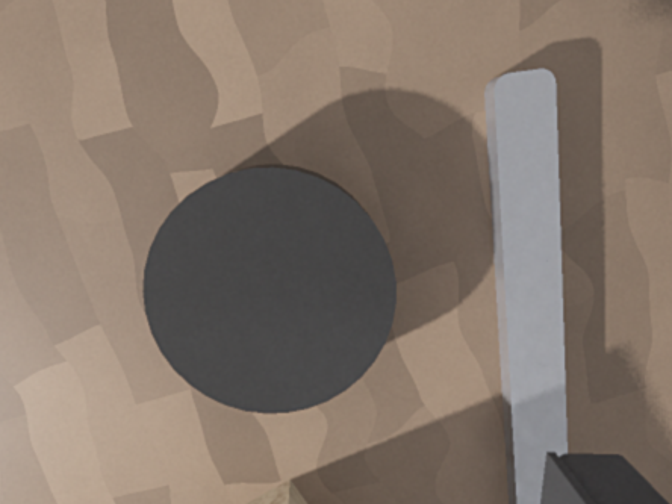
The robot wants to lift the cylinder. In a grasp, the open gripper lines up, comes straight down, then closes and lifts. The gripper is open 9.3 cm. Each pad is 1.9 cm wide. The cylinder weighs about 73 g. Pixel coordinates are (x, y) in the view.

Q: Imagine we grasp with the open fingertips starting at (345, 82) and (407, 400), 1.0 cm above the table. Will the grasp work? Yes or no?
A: No
